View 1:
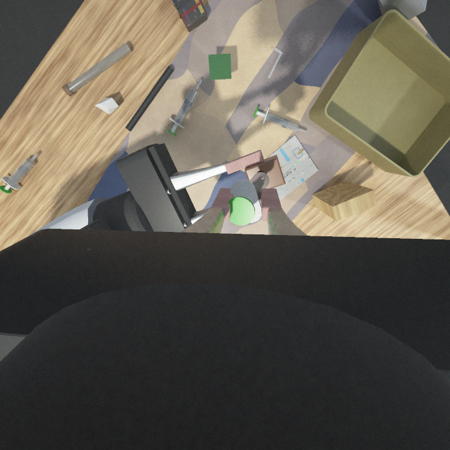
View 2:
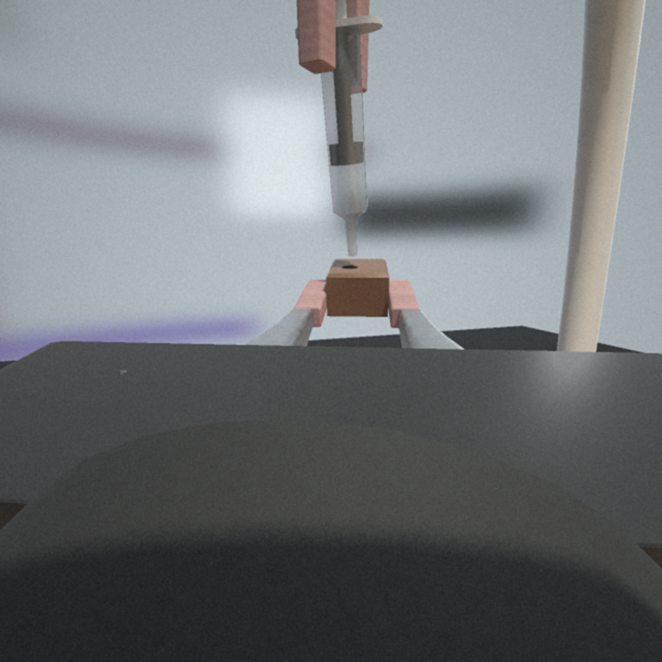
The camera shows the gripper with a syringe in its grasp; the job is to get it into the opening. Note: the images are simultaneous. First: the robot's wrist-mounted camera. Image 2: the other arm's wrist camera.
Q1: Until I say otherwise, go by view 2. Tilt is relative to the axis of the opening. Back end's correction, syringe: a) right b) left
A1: a
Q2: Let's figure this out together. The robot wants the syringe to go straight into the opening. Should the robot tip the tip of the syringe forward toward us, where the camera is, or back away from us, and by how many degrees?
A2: Forward toward us, 7.5 degrees.
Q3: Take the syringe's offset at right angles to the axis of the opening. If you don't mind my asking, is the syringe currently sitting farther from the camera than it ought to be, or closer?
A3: farther
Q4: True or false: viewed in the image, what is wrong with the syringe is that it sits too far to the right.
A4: True
